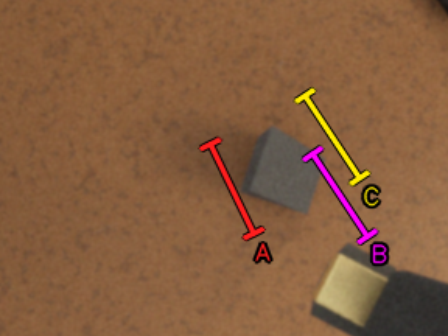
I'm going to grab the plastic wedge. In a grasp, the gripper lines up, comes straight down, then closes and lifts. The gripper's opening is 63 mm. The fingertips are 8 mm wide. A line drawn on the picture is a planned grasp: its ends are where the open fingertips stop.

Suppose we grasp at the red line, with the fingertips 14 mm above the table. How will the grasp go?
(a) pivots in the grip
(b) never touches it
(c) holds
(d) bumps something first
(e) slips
e
